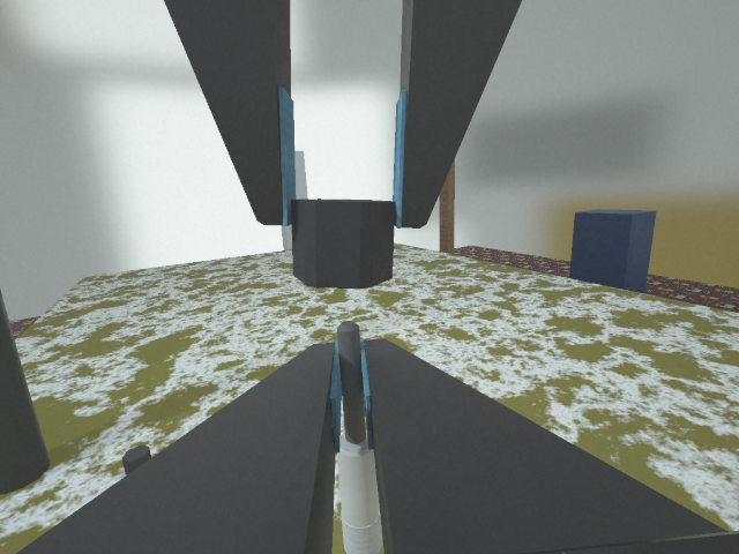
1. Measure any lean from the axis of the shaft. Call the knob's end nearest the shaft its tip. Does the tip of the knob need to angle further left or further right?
Further right
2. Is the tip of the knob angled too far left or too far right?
Too far left
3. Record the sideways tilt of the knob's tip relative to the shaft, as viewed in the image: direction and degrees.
Left, 4.3°
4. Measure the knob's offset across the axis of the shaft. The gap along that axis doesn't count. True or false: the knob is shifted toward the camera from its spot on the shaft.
False
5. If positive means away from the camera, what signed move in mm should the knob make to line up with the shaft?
-3.7 mm
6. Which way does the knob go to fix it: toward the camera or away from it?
Toward the camera, 3.7 mm.
